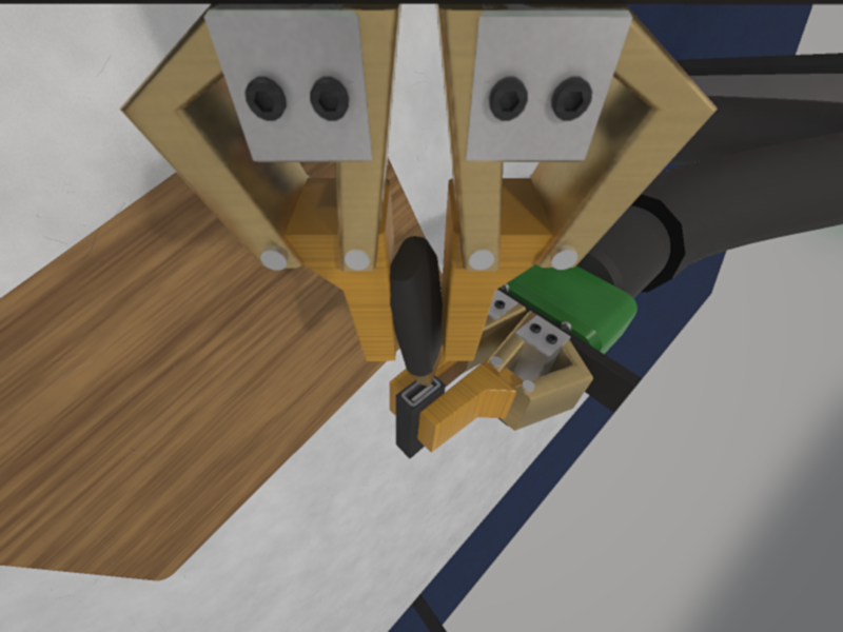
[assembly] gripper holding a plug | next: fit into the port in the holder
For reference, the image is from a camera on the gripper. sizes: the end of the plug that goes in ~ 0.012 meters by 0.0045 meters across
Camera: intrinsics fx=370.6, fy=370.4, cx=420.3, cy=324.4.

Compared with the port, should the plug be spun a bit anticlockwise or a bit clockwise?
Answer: clockwise
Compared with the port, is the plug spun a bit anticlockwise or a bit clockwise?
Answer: anticlockwise
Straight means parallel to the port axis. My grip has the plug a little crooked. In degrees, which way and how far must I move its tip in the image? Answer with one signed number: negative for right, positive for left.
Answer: 8.2°
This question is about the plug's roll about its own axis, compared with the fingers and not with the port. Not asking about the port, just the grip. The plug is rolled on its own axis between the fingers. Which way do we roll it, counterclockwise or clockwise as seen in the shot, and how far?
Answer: Counterclockwise, 20.7°
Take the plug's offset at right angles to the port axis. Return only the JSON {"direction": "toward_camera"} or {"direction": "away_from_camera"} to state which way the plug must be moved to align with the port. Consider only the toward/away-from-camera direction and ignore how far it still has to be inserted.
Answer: {"direction": "away_from_camera"}
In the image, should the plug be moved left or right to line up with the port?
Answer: Left
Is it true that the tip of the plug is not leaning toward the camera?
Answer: Yes
